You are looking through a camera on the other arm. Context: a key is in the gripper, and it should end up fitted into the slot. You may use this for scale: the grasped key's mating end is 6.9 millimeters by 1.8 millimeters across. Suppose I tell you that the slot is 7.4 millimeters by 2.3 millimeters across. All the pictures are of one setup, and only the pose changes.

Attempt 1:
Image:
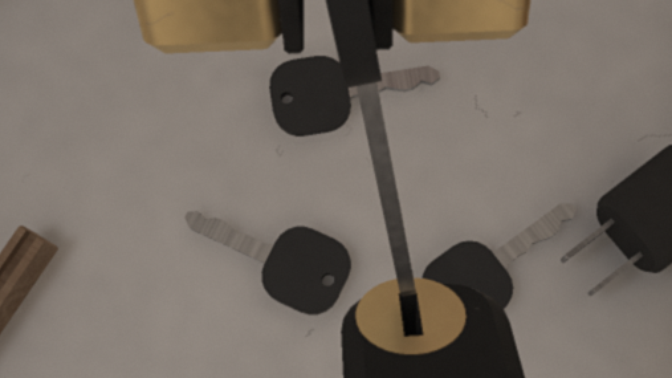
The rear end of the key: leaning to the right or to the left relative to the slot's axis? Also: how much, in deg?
left, 9 degrees

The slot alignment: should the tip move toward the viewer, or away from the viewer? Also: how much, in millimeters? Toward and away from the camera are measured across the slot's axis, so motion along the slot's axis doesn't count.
toward, 2.3 mm

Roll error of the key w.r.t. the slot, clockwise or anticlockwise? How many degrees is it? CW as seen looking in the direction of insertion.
anticlockwise, 1 degree

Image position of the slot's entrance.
(410, 314)

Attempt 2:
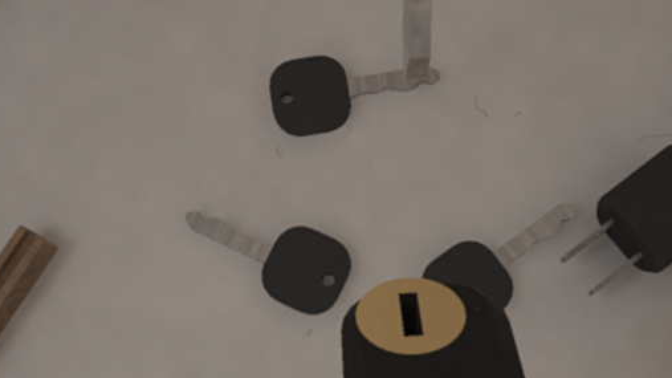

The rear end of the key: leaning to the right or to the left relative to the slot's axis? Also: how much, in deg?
0 degrees

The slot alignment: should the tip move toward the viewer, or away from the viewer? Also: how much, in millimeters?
0.0 mm

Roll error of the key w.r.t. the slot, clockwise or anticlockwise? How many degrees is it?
0 degrees

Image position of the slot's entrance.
(410, 314)

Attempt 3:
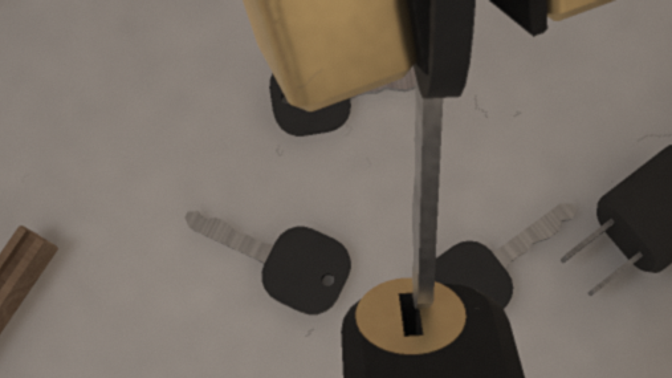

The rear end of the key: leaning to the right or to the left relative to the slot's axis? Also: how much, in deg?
0 degrees

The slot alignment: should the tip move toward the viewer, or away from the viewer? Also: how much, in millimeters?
toward, 2.0 mm

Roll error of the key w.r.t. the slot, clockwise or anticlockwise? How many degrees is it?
0 degrees

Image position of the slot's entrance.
(410, 314)

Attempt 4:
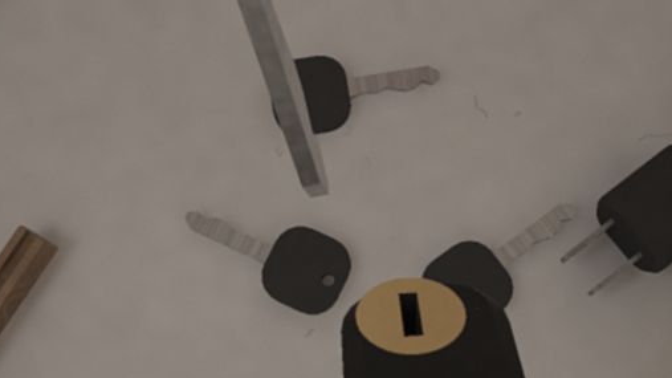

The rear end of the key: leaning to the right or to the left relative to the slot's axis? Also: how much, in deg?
left, 11 degrees

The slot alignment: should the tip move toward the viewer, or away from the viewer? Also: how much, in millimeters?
away, 0.3 mm

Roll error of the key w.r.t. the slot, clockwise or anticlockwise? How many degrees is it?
0 degrees

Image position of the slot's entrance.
(410, 314)

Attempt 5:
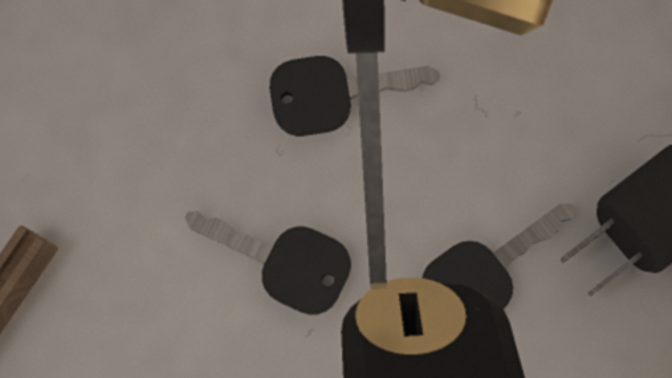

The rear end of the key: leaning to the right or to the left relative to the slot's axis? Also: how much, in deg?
left, 1 degree

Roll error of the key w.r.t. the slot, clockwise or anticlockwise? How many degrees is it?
clockwise, 2 degrees

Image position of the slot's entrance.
(410, 314)

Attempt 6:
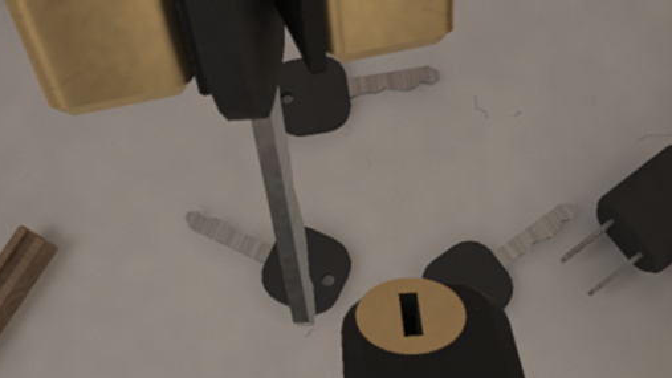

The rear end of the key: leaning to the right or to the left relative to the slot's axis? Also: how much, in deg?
left, 3 degrees

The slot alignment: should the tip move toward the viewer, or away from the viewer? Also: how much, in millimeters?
away, 0.3 mm

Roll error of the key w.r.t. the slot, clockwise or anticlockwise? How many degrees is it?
clockwise, 4 degrees

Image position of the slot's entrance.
(410, 314)
